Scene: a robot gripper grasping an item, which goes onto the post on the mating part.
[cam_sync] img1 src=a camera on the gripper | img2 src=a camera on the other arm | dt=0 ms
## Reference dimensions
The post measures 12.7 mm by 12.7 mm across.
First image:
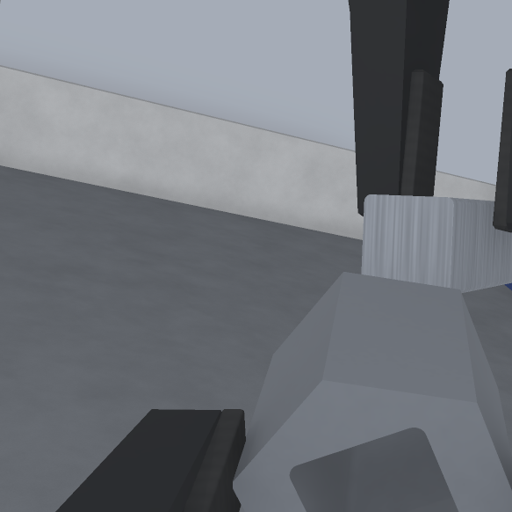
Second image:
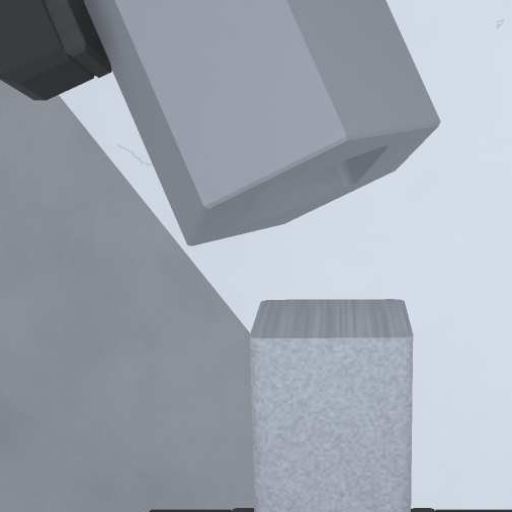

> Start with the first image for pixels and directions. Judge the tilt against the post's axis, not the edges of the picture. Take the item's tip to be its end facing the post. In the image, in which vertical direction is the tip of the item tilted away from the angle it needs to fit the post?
Up
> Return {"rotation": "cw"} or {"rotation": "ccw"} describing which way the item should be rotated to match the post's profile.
{"rotation": "cw"}
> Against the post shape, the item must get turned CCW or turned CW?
CW
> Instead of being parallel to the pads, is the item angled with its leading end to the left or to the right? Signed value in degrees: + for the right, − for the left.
0
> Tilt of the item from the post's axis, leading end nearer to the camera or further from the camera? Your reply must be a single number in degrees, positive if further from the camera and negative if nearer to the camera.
19
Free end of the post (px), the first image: (406, 244)
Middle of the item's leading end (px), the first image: (386, 370)
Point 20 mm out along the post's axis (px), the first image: (332, 248)
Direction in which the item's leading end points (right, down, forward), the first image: [0.00, -0.33, 0.94]
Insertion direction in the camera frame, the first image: [0.40, -0.02, 0.92]
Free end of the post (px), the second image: (332, 317)
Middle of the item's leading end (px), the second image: (311, 187)
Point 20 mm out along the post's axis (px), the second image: (330, 70)
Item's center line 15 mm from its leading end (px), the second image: (249, 46)
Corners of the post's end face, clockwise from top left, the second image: (261, 299), (403, 299), (414, 337), (248, 338)
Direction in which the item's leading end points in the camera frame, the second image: [0.40, 0.91, -0.07]
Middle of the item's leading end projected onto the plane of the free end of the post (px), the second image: (312, 279)
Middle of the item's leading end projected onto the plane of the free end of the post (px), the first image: (415, 359)
